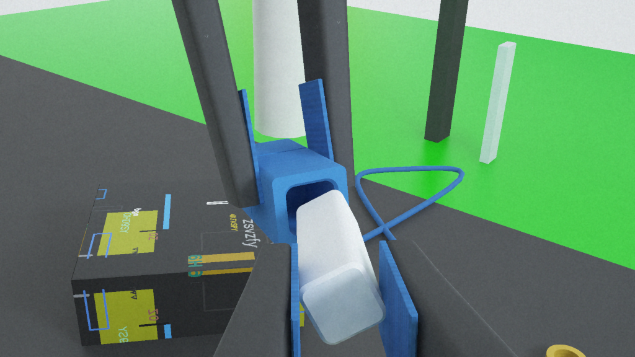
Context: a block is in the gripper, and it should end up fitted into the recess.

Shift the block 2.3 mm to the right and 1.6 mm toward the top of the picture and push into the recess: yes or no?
No. That move goes the wrong way. Tilt the block's back end 18 deg to the right, pivoting on its tip. Turn it 22 deg clockwise, as seen from its back end. Move the block 2.3 mm to the left and 1.6 mm toward the top of the picture. Then slide it straight in.

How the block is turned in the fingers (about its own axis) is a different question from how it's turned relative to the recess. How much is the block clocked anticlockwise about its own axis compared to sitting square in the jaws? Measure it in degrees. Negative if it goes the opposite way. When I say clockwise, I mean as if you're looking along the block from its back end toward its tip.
27

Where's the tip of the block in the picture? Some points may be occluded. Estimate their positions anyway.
(327, 218)

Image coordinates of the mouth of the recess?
(313, 209)

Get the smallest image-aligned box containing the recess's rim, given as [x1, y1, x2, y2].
[285, 179, 339, 238]

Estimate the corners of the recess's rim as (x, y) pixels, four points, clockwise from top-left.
(285, 189), (334, 179), (339, 228), (291, 238)

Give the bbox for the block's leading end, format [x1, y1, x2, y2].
[297, 190, 356, 247]

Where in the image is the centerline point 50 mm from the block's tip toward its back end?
(338, 281)

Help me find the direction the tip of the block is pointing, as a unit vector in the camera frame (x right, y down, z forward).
[-0.04, -0.24, 0.97]

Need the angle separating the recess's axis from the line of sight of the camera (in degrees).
26 deg

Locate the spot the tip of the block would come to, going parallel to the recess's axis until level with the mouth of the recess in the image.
(319, 213)

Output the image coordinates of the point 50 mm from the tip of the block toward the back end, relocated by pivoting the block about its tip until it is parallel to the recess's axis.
(402, 275)

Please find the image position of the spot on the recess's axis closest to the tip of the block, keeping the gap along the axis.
(320, 214)
